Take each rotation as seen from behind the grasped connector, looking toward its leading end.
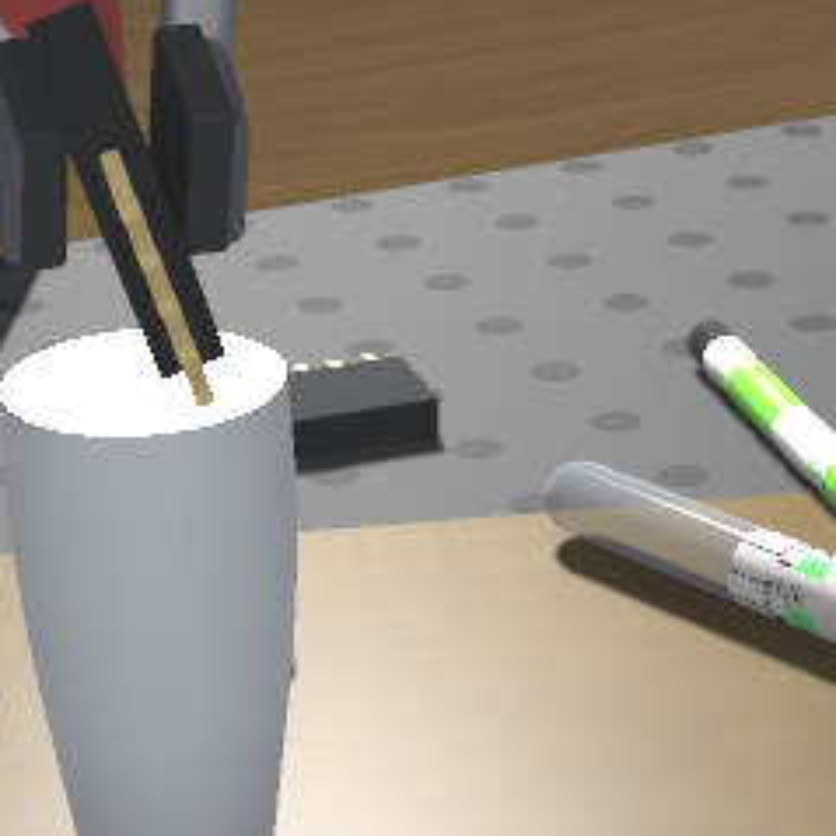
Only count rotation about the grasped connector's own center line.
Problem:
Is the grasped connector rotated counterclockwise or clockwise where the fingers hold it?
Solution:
Clockwise
